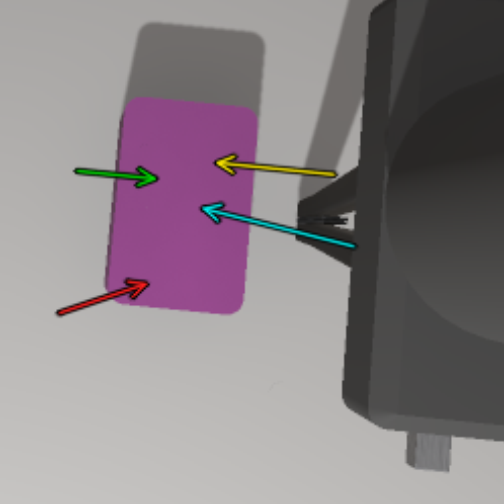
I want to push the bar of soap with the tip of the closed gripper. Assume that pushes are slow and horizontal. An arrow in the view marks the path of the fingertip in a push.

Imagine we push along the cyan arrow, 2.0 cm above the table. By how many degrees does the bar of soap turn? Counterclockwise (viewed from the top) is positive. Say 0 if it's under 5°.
0
